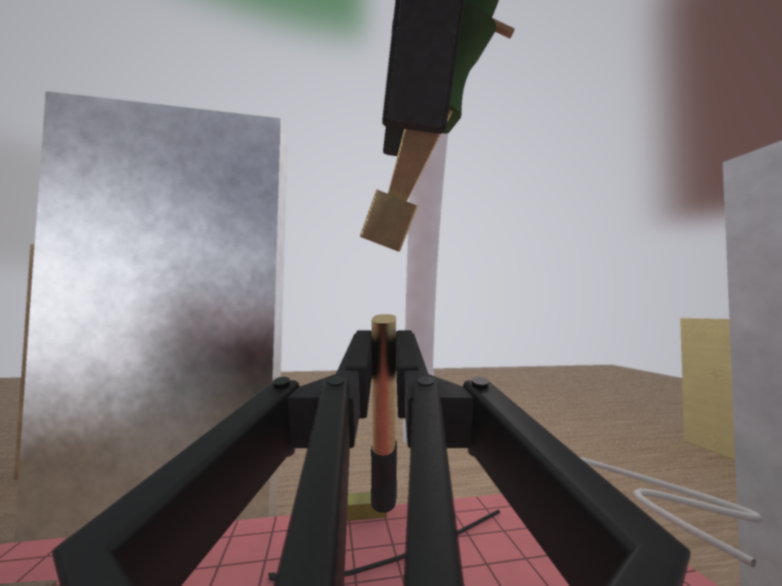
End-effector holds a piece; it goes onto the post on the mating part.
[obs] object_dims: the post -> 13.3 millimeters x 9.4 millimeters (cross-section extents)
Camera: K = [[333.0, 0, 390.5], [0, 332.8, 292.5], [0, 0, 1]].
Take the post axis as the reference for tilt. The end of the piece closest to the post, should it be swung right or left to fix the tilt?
It should be swung right.
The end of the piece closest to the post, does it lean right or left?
It leans left.
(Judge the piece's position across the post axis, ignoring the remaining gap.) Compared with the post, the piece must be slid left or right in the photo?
Right
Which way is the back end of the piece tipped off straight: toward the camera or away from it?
The back end is tipped toward the camera.
